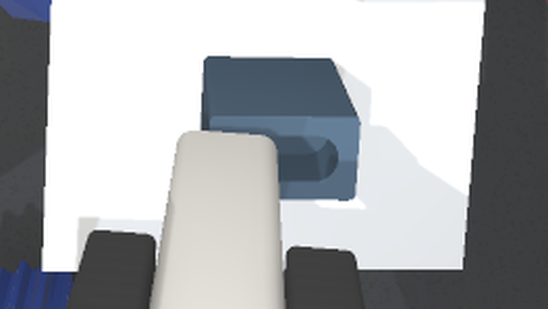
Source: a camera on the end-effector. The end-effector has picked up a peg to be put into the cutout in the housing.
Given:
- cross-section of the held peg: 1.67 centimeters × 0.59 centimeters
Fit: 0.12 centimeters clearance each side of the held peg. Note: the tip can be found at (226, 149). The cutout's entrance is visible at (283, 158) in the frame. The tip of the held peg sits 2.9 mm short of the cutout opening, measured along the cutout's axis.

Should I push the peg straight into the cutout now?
Not yet. Swing the peg's back end 6° right, pivoting on its tip. Shift the peg 9.1 mm right and 5.7 mm to the far side. Then slide it straight in.
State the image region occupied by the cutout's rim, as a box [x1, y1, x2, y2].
[228, 135, 338, 181]
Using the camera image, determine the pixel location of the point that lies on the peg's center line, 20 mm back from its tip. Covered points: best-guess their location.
(221, 236)
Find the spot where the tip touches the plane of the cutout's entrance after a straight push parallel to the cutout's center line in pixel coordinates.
(225, 139)
